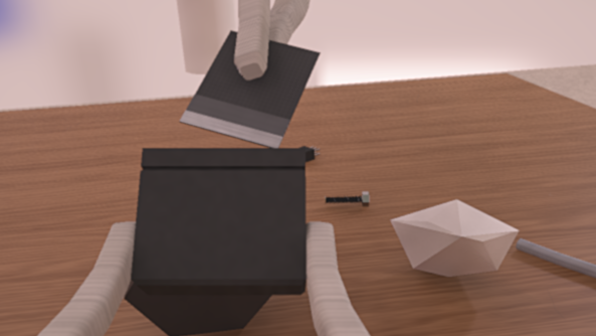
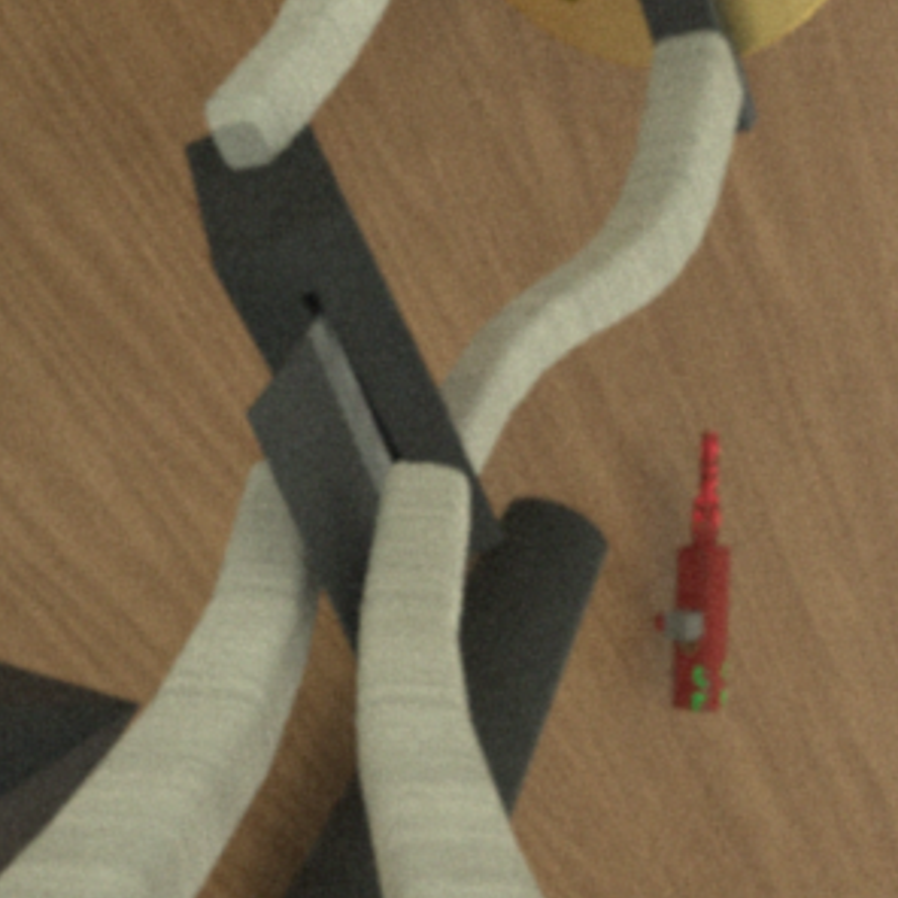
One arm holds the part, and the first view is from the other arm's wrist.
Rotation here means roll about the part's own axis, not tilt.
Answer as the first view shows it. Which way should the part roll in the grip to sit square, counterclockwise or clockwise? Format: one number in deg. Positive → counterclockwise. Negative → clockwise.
+23

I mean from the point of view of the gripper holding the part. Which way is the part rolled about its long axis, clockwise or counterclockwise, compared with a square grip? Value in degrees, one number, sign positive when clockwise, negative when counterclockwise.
-23

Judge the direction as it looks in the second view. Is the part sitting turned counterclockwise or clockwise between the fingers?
Counterclockwise

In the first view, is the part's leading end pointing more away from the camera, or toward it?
Toward
